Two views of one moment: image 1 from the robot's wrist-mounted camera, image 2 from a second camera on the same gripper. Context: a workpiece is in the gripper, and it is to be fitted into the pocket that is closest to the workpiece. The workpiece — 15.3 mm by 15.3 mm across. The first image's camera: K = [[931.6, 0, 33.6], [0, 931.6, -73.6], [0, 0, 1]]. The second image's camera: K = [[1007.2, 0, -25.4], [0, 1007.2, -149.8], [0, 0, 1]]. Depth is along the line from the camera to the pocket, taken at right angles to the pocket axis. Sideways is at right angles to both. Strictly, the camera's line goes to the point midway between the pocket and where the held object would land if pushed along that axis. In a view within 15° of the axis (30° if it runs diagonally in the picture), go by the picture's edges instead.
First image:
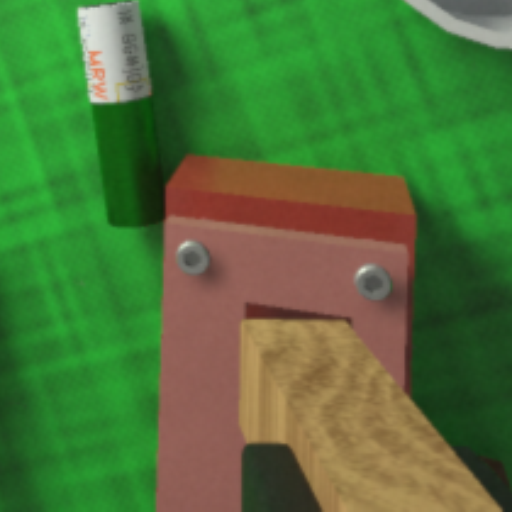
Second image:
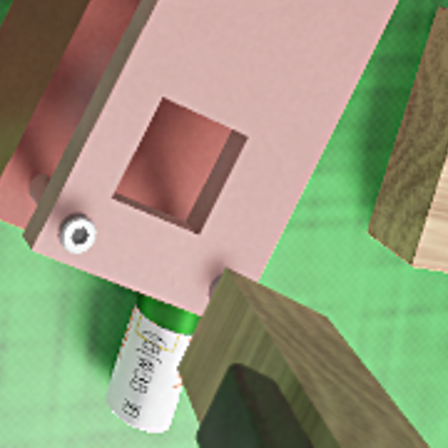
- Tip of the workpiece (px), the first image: (291, 371)
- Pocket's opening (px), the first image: (296, 361)
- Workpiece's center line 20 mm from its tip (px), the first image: (336, 446)
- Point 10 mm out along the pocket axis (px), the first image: (294, 387)
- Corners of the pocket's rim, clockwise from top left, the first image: (245, 302), (352, 318), (349, 423), (241, 404)
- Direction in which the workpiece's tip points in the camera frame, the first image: [-0.01, 0.01, 1.00]
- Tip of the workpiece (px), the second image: (251, 341)
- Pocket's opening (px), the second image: (181, 167)
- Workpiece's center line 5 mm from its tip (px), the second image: (261, 359)
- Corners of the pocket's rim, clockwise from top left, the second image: (162, 96), (249, 136), (199, 235), (111, 198)
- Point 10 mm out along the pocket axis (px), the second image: (211, 194)
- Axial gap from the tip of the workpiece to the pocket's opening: 31 mm
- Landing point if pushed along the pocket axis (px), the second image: (149, 231)
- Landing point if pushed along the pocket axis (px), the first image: (297, 295)
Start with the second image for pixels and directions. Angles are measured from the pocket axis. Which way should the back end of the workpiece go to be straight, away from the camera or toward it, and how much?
Away from the camera, 16.8 degrees.
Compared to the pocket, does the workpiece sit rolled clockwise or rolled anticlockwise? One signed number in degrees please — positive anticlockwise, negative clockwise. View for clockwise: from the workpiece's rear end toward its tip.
0.8
